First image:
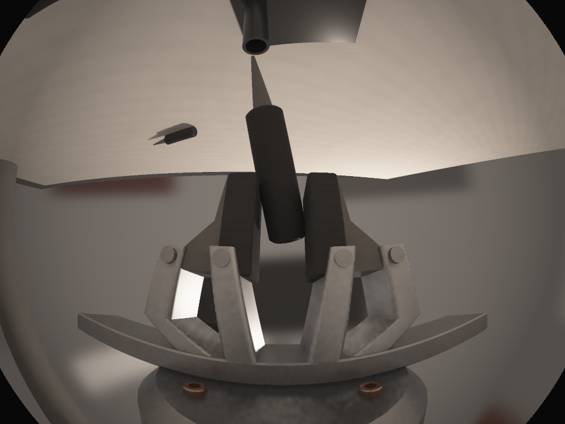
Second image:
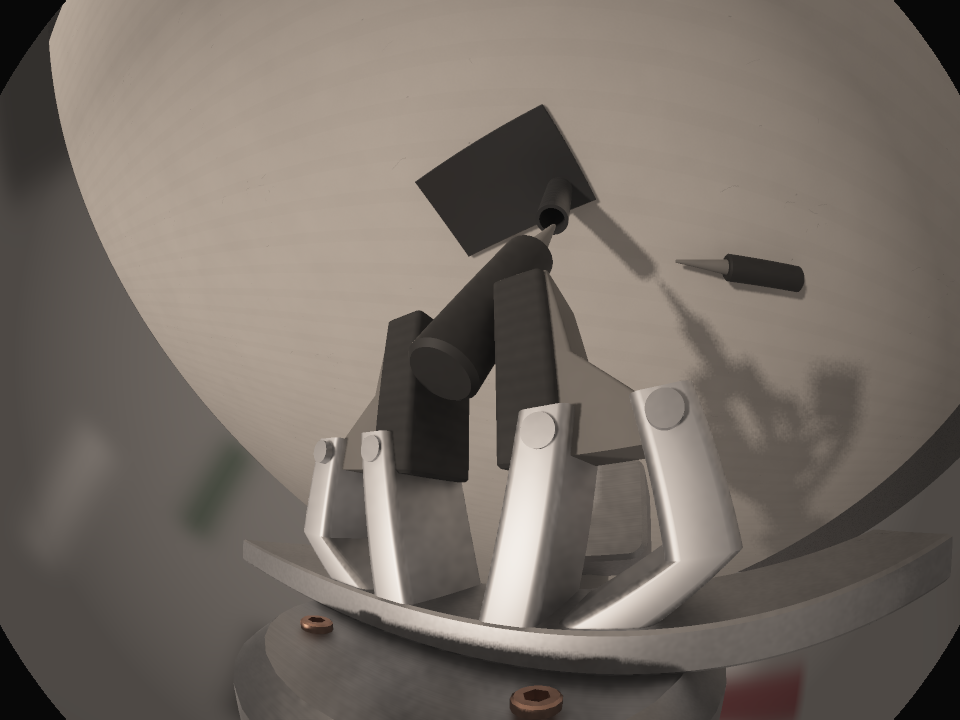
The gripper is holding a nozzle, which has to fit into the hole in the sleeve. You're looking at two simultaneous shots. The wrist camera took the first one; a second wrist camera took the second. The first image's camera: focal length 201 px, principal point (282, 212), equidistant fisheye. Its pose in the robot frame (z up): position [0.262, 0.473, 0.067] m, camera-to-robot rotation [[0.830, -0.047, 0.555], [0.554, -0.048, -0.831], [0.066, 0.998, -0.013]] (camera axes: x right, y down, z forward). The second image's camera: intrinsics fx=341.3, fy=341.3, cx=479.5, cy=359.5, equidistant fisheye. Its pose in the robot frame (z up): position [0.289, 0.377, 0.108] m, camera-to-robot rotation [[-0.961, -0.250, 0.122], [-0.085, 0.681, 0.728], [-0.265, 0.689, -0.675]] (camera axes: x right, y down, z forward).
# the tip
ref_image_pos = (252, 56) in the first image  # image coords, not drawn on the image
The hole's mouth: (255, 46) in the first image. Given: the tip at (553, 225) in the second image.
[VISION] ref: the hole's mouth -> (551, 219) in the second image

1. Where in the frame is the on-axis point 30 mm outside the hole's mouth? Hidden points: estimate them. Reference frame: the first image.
(256, 102)
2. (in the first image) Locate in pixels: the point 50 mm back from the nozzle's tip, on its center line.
(276, 177)
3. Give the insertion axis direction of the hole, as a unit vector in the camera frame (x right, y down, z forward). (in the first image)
[-0.07, -1.00, 0.01]
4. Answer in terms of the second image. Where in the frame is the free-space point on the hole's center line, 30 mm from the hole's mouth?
(541, 260)
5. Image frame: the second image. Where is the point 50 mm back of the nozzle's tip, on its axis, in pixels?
(491, 305)
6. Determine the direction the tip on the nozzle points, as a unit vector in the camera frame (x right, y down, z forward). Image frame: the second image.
[0.42, -0.63, 0.66]
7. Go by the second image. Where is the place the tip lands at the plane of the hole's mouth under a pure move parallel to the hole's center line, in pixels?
(555, 218)
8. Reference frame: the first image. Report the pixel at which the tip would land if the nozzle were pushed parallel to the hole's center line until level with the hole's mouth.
(252, 46)
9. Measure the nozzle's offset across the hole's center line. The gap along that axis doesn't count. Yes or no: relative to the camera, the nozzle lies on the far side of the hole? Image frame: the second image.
No
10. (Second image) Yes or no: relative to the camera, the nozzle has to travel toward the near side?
No
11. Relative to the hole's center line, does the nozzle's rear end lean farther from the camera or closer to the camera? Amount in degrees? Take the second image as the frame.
closer, 0.7°
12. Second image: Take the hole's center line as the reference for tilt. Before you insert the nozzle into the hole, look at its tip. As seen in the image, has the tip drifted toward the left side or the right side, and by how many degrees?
The right side, 9.4 degrees
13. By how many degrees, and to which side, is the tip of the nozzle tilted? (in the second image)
9.4° to the right
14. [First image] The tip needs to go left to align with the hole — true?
no
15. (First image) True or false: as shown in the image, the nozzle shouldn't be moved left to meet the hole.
True
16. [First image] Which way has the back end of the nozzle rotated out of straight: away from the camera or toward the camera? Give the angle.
Away from the camera, 5.2°
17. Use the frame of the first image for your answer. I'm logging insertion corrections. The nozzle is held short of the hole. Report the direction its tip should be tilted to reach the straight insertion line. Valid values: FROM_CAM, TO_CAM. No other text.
FROM_CAM
